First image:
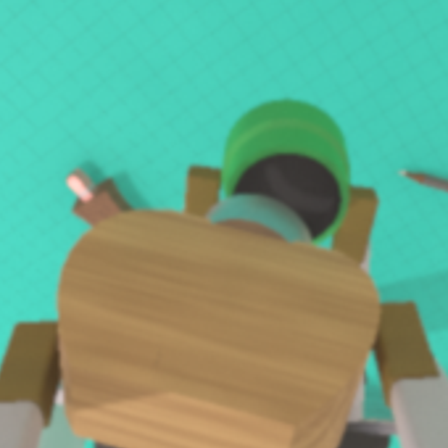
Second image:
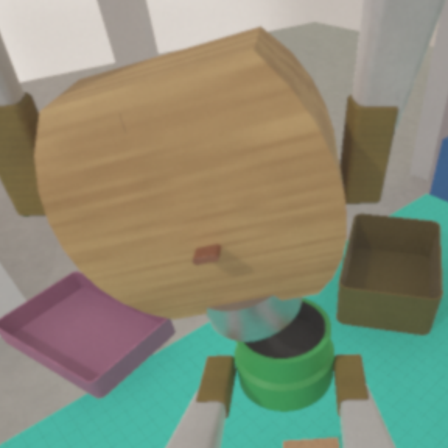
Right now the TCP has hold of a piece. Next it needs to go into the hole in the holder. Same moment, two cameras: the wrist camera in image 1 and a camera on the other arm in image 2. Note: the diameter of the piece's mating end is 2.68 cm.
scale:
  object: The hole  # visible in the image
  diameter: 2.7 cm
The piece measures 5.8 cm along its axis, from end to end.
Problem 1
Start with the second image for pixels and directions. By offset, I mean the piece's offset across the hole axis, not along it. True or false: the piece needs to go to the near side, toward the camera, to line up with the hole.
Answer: False
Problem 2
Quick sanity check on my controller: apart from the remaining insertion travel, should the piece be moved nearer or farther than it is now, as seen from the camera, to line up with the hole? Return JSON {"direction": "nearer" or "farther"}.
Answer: {"direction": "farther"}
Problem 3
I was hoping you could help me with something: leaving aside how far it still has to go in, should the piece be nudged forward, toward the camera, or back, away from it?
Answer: back
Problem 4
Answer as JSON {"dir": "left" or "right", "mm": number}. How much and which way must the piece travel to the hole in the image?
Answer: {"dir": "right", "mm": 7}
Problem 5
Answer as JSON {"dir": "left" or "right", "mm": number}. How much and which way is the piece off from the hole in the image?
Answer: {"dir": "left", "mm": 7}
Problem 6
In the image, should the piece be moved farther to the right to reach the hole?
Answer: Yes
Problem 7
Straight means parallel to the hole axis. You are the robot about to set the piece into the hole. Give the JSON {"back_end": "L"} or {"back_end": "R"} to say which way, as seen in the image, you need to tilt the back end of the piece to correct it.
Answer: {"back_end": "R"}
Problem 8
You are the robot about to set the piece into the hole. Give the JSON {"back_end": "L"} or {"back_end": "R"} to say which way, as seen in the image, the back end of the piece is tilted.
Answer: {"back_end": "L"}
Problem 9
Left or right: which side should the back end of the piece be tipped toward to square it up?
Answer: Right
